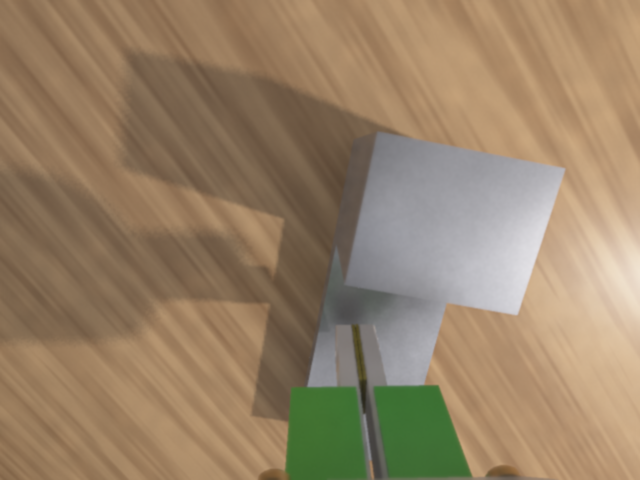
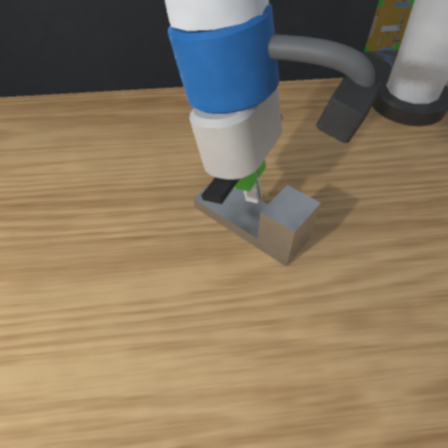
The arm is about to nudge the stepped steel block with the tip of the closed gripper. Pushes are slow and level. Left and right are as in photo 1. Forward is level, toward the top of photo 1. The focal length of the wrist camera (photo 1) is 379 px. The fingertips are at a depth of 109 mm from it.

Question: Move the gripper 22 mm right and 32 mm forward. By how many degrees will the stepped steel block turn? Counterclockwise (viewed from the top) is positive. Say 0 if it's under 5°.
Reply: 0

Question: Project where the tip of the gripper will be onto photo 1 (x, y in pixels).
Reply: (438, 231)

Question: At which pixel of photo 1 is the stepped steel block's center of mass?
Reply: (396, 273)

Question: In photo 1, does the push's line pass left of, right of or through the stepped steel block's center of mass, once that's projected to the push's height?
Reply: Through it
